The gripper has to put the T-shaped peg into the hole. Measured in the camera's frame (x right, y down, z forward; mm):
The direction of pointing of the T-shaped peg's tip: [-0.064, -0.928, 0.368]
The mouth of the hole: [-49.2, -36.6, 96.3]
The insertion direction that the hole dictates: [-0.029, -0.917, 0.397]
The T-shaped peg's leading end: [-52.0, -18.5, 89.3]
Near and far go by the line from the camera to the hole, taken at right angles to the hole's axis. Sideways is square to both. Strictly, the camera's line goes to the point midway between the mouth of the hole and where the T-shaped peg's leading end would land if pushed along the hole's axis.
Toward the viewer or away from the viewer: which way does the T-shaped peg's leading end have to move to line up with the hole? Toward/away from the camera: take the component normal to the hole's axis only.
Toward
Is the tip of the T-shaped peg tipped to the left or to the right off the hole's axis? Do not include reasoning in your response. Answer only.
Left
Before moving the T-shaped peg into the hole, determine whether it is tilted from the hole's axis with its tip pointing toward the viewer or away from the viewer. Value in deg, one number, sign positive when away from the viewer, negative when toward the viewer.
-0.4
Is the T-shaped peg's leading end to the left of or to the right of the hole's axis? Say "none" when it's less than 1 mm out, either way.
Left
